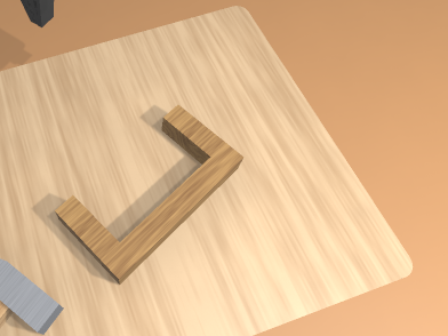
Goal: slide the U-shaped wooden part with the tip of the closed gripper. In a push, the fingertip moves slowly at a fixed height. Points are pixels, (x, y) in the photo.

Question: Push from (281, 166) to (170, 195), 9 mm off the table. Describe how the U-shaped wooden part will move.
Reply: It slides, and turns counterclockwise by about 10° (seen from above).
